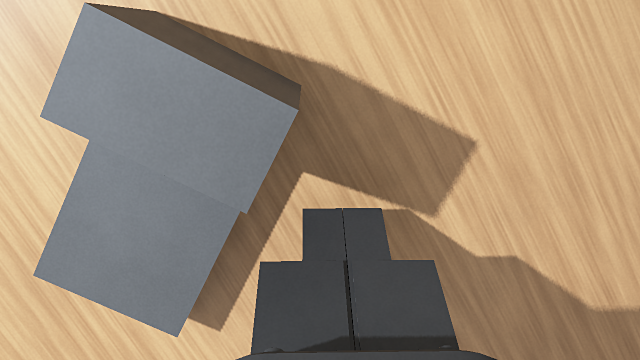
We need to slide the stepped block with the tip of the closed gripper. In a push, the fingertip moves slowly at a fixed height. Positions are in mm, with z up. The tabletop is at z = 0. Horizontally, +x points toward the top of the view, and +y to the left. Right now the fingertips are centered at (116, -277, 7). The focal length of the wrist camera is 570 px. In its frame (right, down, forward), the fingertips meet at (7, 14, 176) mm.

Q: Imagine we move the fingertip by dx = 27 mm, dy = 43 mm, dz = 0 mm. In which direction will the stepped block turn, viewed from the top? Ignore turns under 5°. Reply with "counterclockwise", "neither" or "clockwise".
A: neither
